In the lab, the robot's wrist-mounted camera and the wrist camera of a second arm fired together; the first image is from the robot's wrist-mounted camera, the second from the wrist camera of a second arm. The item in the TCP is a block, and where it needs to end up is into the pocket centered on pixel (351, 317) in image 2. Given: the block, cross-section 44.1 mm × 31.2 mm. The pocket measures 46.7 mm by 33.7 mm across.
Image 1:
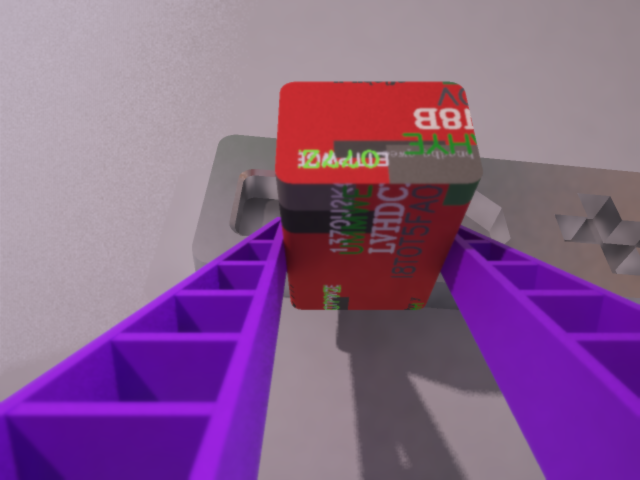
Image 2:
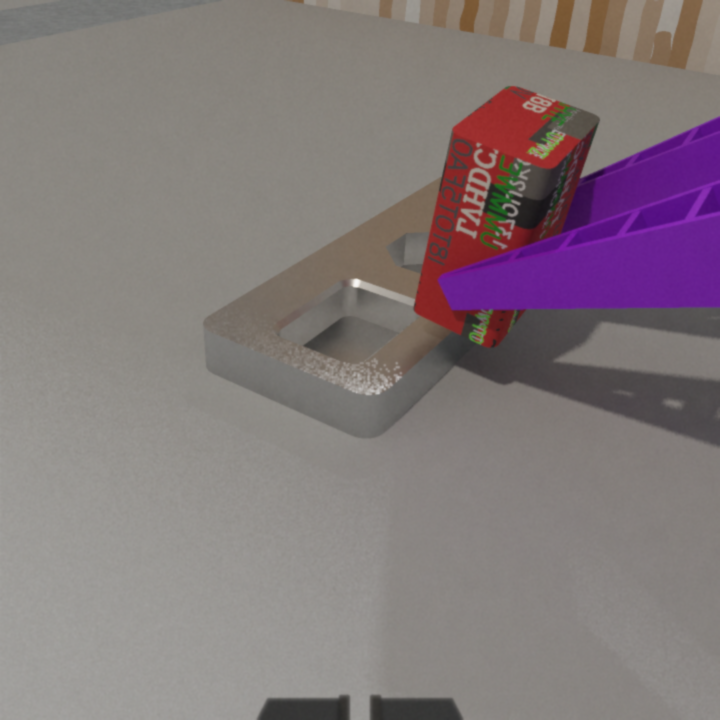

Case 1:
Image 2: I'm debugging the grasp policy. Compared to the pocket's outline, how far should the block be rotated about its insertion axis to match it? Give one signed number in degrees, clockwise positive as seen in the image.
2°
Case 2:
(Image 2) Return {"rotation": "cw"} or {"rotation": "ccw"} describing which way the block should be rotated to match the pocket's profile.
{"rotation": "cw"}
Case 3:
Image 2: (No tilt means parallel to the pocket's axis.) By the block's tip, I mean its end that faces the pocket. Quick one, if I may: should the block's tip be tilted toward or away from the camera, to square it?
Toward
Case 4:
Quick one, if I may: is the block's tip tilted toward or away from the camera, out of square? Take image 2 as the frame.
Away
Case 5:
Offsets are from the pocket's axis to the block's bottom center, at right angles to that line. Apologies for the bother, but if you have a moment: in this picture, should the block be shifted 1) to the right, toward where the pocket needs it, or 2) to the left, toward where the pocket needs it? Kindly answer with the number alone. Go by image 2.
2
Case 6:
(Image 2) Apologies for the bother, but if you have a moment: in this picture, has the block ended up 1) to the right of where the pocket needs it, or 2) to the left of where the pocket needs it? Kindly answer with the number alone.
1
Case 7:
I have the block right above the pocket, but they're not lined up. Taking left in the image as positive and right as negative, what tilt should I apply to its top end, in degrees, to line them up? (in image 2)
5°
